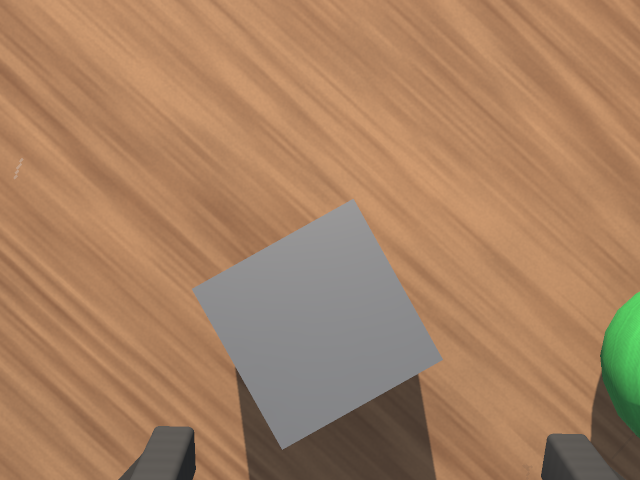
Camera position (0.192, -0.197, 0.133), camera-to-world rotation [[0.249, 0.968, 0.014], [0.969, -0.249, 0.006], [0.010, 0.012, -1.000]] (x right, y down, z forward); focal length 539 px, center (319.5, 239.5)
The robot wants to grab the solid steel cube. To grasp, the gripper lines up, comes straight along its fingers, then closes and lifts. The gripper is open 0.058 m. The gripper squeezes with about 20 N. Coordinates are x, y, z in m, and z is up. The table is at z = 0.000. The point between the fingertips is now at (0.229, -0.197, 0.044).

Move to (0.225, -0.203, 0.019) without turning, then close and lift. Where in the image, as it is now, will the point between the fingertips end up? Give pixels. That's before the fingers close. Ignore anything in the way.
(322, 393)

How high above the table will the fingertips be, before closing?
0.019 m

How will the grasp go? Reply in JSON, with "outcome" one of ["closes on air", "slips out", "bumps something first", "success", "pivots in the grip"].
{"outcome": "slips out"}
